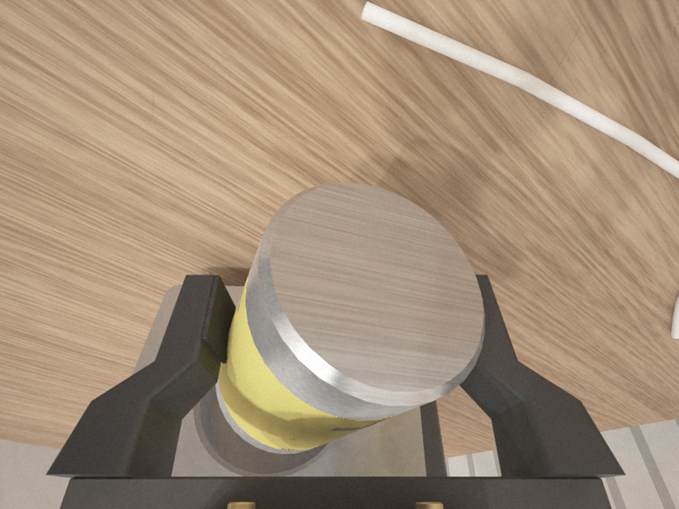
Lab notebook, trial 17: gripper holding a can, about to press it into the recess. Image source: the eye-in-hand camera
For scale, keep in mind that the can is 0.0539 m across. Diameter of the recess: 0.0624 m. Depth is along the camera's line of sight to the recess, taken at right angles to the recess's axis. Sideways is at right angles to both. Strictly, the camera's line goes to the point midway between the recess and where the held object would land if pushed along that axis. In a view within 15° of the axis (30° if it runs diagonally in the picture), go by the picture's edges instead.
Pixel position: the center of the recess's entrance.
(274, 389)
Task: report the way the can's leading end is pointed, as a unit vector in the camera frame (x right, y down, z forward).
[-0.36, 0.52, 0.77]
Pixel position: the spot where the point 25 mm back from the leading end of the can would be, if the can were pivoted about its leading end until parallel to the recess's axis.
(279, 347)
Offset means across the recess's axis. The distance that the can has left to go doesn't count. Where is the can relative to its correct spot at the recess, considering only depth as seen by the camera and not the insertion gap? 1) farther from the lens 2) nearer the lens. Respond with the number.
2
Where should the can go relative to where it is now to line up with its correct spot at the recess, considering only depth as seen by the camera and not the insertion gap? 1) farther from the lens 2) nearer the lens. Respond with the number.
1
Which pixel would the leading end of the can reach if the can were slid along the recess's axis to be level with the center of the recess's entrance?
(291, 391)
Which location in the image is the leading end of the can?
(287, 376)
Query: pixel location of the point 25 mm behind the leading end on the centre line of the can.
(305, 356)
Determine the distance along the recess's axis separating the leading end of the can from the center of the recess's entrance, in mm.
16.3
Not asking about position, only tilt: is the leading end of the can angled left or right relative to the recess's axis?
Left
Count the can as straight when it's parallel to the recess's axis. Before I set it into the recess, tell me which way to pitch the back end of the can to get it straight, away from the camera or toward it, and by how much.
Away from the camera by 13°
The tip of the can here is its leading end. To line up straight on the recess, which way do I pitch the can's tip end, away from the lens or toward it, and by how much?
Toward the lens, 13°
